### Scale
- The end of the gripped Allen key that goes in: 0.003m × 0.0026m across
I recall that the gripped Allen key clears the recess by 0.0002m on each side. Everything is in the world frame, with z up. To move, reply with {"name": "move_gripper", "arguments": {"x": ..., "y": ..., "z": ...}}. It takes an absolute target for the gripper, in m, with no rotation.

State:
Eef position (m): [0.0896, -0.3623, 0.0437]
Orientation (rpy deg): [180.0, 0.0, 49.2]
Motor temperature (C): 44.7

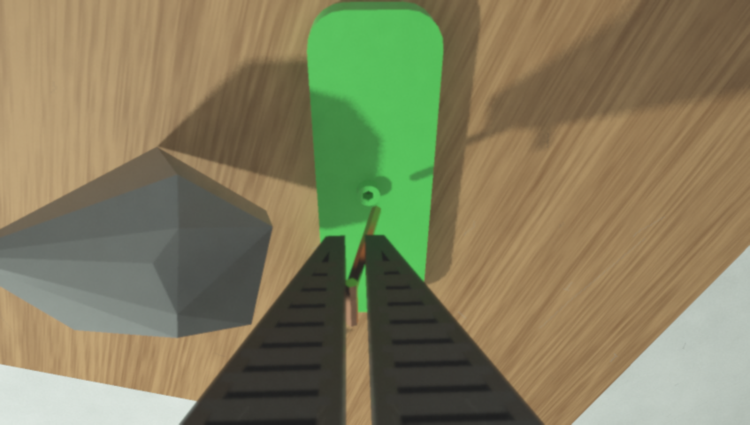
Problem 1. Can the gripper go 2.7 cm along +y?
{"name": "move_gripper", "arguments": {"x": 0.0896, "y": -0.3353, "z": 0.0437}}

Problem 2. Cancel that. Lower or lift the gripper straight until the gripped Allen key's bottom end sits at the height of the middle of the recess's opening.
{"name": "move_gripper", "arguments": {"x": 0.0896, "y": -0.3623, "z": 0.0362}}
